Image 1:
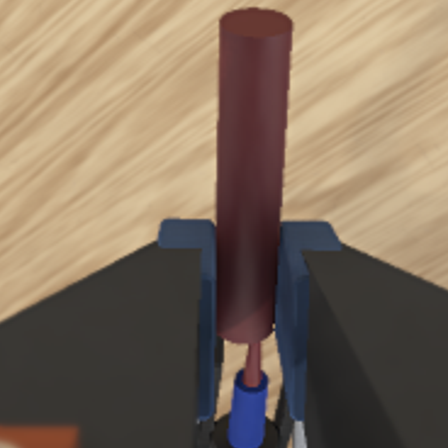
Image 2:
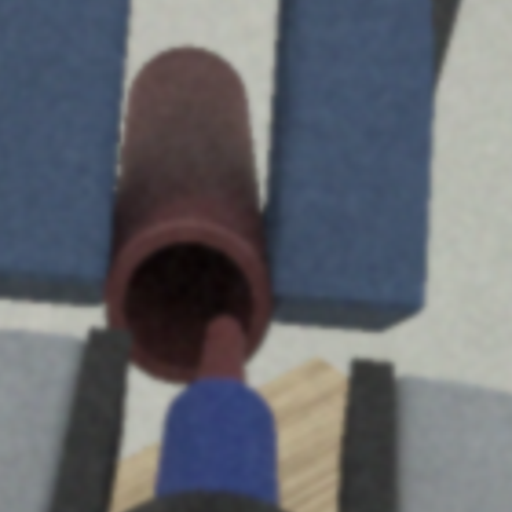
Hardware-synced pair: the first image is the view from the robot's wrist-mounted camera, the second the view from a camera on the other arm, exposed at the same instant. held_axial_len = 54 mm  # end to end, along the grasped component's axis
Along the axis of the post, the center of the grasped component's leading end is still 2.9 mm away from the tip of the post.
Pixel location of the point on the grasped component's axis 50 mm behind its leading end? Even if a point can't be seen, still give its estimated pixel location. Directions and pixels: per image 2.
[187, 115]
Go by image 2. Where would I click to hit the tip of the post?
[224, 332]
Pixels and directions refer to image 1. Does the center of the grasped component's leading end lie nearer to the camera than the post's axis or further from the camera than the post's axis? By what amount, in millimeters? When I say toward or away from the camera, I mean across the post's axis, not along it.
0 mm
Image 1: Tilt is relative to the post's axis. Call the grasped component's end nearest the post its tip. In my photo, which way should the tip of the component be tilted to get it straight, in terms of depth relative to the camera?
Away from the camera
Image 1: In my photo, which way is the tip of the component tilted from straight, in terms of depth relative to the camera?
Toward the camera
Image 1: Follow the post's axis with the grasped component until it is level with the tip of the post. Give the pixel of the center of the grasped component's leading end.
[242, 337]
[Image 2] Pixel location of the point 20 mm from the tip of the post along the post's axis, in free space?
[232, 192]
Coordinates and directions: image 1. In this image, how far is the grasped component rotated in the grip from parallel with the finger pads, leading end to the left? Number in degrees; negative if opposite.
0
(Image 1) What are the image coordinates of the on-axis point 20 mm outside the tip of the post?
[265, 252]
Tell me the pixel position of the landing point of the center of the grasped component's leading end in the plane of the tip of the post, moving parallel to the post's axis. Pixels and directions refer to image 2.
[186, 328]
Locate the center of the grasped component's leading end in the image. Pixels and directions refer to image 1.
[243, 326]
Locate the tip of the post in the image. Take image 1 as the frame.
[256, 338]
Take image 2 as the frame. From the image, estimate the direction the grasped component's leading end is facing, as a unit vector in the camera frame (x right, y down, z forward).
[-0.03, 0.08, -1.00]
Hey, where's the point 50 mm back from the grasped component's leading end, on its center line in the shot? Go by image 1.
[255, 46]
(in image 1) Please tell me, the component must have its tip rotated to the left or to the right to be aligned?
To the left.
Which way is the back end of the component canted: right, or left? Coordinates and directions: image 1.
It's canted left.
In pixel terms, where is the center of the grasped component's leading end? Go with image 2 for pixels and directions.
[188, 305]
